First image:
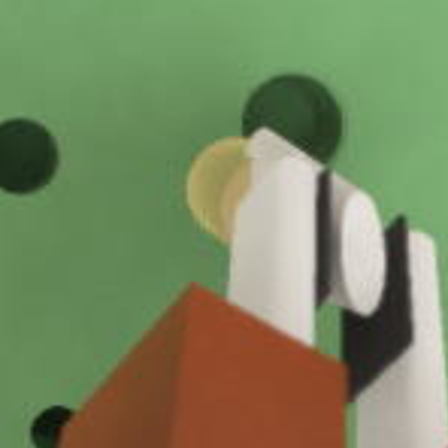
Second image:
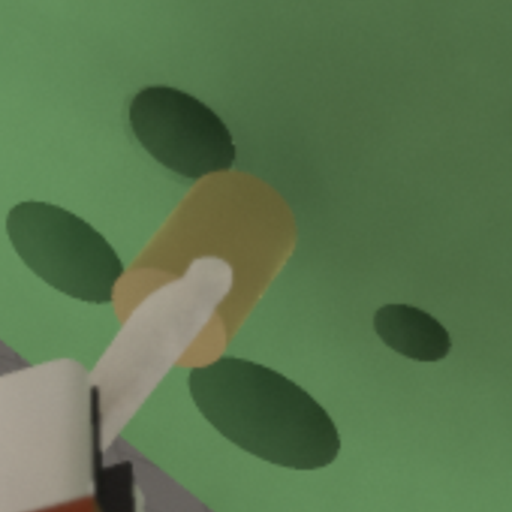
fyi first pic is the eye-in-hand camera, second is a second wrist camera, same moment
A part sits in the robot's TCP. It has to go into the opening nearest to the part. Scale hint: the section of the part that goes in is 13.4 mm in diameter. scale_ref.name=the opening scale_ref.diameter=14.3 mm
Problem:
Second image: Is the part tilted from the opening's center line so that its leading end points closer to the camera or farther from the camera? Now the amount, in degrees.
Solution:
7 degrees farther
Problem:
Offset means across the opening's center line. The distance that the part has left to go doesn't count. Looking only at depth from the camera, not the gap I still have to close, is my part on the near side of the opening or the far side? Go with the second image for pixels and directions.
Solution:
It's on the near side.
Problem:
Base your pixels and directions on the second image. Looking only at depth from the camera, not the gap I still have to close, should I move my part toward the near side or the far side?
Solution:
Toward the far side.
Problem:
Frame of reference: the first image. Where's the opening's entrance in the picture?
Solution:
(294, 126)
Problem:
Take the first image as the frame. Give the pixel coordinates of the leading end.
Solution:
(235, 188)
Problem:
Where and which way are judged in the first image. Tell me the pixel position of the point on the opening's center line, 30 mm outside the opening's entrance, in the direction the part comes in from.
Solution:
(355, 121)
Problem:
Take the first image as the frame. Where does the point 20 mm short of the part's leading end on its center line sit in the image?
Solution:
(280, 211)
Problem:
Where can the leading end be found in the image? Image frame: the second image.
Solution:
(243, 217)
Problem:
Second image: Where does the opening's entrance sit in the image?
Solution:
(178, 138)
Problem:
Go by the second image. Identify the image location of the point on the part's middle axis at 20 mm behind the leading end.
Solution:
(160, 329)
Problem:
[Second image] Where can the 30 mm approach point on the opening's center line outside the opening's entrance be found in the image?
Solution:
(46, 315)
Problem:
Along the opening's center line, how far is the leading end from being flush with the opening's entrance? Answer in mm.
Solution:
8.1 mm
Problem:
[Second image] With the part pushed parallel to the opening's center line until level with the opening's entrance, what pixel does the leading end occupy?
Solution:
(276, 170)
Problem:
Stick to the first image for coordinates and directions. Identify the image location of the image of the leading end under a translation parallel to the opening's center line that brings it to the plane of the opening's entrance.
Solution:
(224, 186)
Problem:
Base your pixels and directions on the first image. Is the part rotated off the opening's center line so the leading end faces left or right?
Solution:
Left
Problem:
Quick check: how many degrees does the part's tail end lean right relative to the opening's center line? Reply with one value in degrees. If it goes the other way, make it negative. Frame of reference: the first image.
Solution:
4
